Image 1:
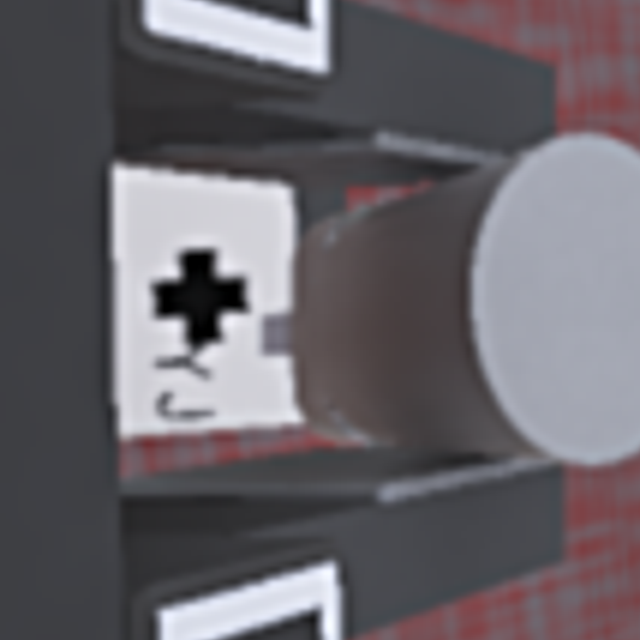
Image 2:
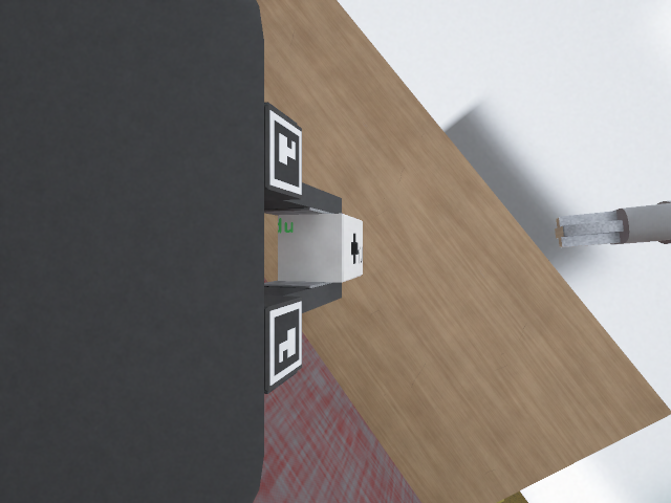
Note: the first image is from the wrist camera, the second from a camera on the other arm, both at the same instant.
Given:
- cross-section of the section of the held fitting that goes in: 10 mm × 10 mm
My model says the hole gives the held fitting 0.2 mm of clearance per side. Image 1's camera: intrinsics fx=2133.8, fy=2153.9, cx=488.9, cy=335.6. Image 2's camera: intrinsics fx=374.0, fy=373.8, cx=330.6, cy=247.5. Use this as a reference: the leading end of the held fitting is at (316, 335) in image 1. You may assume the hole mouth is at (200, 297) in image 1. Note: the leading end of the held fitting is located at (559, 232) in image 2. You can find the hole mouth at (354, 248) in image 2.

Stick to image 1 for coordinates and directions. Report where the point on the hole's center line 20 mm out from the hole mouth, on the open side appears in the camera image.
(212, 294)
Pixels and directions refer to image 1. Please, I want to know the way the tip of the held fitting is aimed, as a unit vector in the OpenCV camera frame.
[-0.28, 0.03, 0.96]
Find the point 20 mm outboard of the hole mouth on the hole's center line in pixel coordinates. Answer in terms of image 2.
(410, 248)
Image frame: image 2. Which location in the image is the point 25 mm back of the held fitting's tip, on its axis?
(650, 223)
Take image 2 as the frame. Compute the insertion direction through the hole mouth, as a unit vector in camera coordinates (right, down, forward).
[-0.96, 0.00, 0.28]
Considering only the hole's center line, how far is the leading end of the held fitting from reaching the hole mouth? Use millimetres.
68 mm
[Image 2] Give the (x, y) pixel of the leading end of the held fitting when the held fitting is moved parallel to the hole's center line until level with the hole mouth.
(357, 234)
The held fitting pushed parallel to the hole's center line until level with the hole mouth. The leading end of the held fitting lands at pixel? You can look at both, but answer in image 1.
(249, 332)
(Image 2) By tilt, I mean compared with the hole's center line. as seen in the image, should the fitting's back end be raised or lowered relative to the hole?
it should be lowered.
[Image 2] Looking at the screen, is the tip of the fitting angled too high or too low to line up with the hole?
Too low
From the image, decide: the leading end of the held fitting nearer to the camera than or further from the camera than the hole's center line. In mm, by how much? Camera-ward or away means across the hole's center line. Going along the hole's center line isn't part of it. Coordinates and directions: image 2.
further, 5 mm
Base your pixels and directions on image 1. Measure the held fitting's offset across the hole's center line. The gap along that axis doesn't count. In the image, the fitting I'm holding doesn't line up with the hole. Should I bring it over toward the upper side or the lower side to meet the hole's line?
upper
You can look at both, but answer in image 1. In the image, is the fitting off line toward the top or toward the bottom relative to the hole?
Toward the bottom
